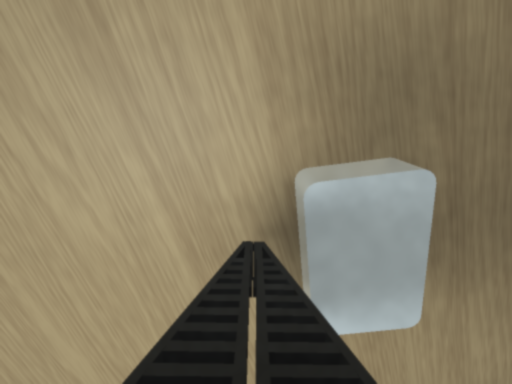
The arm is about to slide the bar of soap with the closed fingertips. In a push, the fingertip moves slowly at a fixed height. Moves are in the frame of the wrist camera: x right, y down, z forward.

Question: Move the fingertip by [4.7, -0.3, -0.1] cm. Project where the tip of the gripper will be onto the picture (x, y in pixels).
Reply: [340, 240]

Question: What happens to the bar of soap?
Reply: It slides, and turns clockwise by about 15° (seen from above).
